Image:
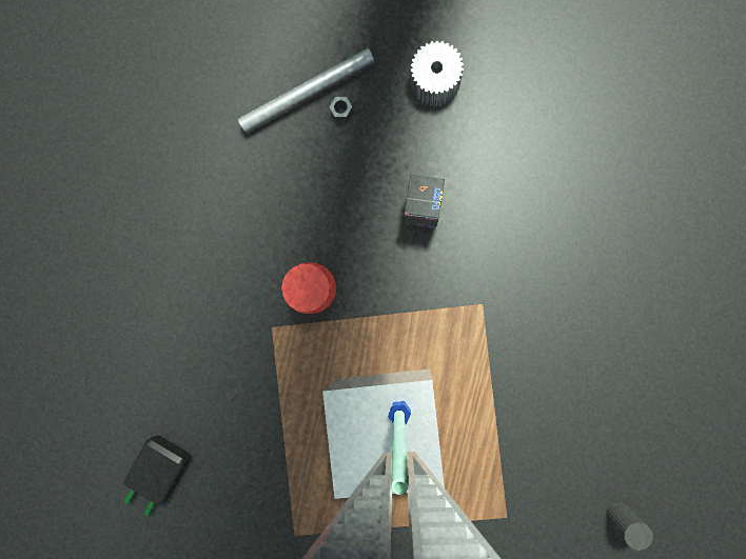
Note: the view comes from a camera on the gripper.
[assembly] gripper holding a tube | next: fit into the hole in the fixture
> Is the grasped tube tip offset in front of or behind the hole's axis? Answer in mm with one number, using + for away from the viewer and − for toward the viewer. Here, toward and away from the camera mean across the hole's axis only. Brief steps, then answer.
Tip at [399, 415], hole at [399, 415]
Gap along the axis ≈ 9.1 mm
Pushed straight in, it lands at [399, 410]
Its miss has a component of 4.7 px toward the viewer
Scale that way ≈ 1.48 px/mm
Offset = 4.7 / 1.48 = 3.2 mm
Answer: -3.2
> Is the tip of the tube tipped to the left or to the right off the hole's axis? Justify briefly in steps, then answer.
Tip at [399, 415]
50 mm back along its center line: [399, 451]
If it were straight, that would be at [393, 450]
The difference has a component of 5.7 px to the right
At about 1.99 px/mm, that's 5.7 / 1.99 = 2.9 mm
Its back end leans asin(2.9 / 50) = 3° that way, so its tip points to the left
Answer: left
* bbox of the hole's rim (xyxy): [394, 410, 404, 420]
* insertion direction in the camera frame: [0.04, 0.00, 1.00]
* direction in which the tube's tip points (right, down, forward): [-0.02, 0.00, 1.00]
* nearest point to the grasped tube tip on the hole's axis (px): [398, 420]
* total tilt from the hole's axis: 3°
